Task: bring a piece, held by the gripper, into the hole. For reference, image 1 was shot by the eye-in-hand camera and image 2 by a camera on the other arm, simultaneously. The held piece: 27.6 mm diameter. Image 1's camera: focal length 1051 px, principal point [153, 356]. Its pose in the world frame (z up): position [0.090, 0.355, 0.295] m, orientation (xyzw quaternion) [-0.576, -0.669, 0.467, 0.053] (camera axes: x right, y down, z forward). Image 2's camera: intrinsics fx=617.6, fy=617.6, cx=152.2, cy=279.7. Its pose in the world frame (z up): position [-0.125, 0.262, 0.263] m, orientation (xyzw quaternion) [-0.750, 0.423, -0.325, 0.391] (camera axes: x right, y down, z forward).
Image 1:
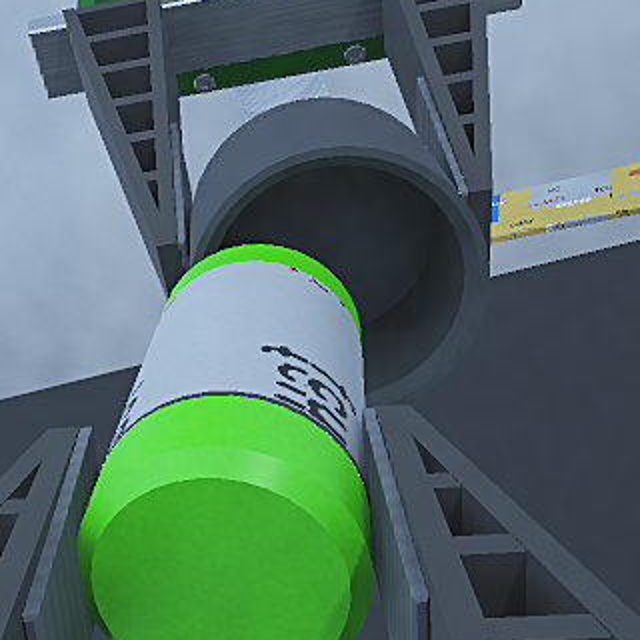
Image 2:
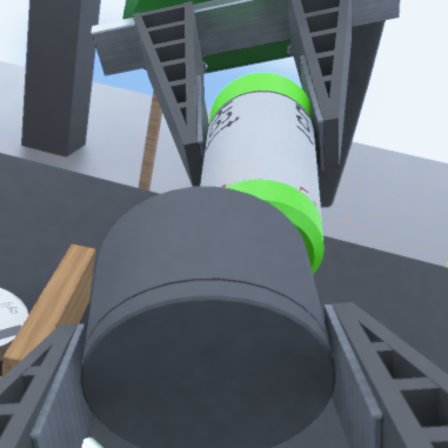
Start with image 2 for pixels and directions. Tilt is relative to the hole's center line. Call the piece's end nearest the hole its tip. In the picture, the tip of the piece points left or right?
left

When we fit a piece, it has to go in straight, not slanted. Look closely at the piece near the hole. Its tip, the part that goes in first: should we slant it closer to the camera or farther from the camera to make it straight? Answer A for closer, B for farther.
A

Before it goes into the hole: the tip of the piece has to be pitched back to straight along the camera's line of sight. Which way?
Toward the lens
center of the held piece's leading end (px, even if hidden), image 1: [260, 333]
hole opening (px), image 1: [337, 292]
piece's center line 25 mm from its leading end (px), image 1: [246, 417]
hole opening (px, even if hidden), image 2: [201, 274]
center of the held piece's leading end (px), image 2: [256, 257]
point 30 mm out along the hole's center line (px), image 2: [198, 193]
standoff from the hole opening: 5.9 mm
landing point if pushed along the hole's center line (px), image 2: [259, 275]
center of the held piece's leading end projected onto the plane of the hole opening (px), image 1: [258, 316]

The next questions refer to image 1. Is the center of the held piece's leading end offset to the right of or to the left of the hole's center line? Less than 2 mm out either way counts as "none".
left

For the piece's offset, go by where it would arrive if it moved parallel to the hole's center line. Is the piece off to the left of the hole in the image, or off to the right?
It's off to the left.
